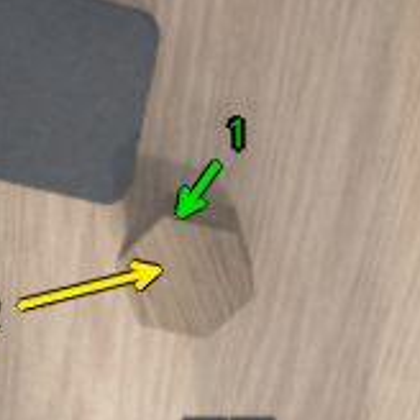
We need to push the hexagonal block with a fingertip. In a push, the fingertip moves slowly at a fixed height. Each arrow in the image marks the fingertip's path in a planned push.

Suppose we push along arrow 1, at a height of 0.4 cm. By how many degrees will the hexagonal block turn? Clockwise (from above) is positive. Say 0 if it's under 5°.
-17
